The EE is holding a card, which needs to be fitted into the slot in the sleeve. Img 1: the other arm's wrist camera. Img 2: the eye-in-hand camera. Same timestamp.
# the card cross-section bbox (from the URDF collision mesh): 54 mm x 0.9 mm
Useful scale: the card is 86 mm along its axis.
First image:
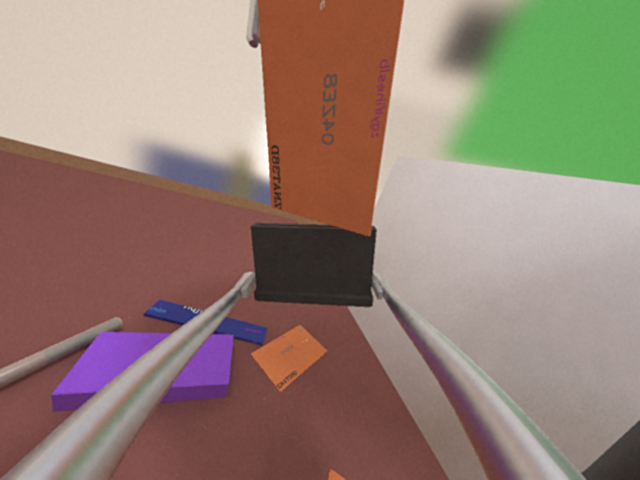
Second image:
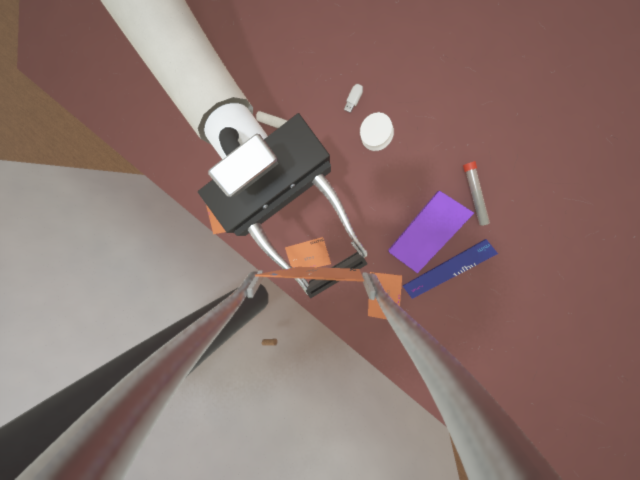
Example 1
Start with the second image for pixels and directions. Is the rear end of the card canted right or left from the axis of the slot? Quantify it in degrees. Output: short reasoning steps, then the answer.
Tip at (328, 268)
50 mm back along its center line: (319, 272)
If it were straight, that would be at (326, 279)
The difference has a component of 7.4 px left
At about 1.53 px/mm, that's 7.4 / 1.53 = 4.8 mm
Its rear end leans asin(4.8 / 50) = 6° that way, so its tip points right
Final answer: Left, 6°

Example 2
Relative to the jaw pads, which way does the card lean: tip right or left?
Right

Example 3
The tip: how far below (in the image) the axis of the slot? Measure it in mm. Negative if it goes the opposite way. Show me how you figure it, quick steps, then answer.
Tip at (328, 268), slot at (336, 277)
Gap along the axis ≈ 5.9 mm
Pushed straight in, it lands at (328, 267)
Its miss has a component of 10.3 px up in the image
Scale that way ≈ 1.09 px/mm
Offset = 10.3 / 1.09 = 9.4 mm
Final answer: -9.4

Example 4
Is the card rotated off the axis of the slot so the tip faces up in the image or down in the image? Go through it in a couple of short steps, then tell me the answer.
Tip at (328, 268)
50 mm back along its center line: (319, 272)
If it were straight, that would be at (326, 279)
The difference has a component of 6.9 px up in the image
At about 1.53 px/mm, that's 6.9 / 1.53 = 4.5 mm
Its rear end leans asin(4.5 / 50) = 5° that way, so its tip points down in the image
Final answer: Down

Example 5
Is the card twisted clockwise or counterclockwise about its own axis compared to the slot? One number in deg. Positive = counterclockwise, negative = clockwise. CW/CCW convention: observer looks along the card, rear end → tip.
-33

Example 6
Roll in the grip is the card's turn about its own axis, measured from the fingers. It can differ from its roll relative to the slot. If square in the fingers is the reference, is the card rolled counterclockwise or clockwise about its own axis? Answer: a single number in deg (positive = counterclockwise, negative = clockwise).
-1

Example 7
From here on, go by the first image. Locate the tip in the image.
(313, 219)

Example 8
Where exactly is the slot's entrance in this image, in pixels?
(313, 226)

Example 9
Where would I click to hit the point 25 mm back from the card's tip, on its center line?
(314, 158)

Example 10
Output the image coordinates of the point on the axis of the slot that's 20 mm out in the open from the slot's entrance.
(313, 184)

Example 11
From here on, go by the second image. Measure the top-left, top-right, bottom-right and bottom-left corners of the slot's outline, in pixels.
(310, 291), (361, 261), (362, 263), (311, 293)

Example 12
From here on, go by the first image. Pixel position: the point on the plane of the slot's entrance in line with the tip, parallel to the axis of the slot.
(313, 232)

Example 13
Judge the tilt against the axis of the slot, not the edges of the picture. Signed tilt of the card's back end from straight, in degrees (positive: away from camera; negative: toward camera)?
-7°

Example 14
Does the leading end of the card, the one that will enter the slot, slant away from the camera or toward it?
away
